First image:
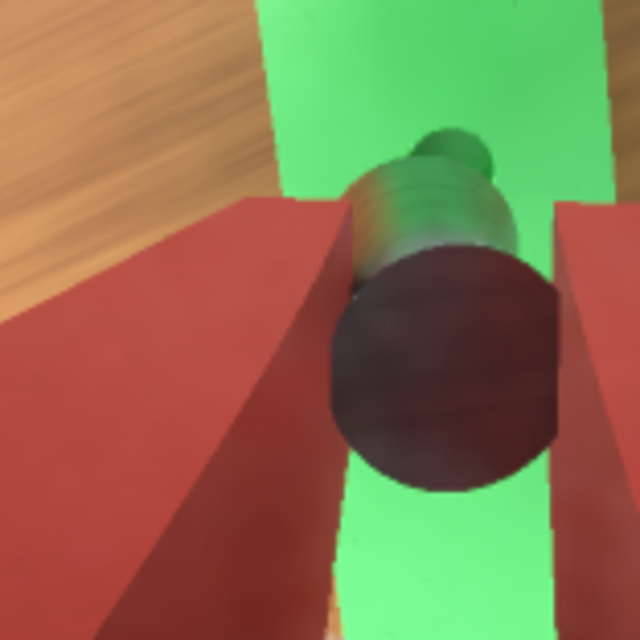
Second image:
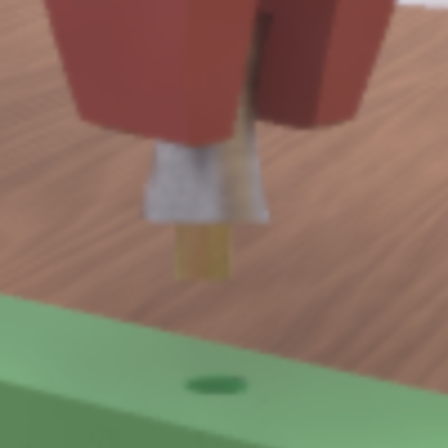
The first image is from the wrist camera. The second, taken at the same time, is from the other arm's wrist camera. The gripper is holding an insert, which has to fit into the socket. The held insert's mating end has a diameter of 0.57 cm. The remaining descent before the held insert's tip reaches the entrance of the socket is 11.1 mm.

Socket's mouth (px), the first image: (450, 170)
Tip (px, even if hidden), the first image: (413, 229)
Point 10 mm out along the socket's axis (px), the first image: (446, 225)
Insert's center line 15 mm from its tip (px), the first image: (434, 299)
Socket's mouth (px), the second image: (216, 384)
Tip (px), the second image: (203, 279)
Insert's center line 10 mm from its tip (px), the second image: (205, 176)
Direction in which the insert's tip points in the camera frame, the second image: [-0.02, 1.00, -0.01]
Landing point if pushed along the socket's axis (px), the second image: (199, 388)
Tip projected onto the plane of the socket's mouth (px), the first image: (421, 168)

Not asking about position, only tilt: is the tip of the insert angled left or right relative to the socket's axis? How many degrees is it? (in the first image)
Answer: 6.8° left

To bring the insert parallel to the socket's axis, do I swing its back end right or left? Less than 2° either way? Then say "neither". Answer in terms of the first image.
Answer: Left

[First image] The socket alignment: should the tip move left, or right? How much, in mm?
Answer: 2.2 mm right

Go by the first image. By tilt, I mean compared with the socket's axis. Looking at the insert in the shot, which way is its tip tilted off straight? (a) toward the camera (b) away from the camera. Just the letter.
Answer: b

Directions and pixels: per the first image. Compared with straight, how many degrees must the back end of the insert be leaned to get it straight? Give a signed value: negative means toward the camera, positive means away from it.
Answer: +9.5°

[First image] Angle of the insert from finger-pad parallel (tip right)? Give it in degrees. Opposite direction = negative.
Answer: -7.6

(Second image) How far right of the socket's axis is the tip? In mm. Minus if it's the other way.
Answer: -1.7

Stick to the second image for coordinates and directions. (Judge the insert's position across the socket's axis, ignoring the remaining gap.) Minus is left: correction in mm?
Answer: 1.7 mm

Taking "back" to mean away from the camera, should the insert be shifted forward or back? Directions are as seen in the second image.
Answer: back

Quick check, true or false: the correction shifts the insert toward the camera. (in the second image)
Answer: False
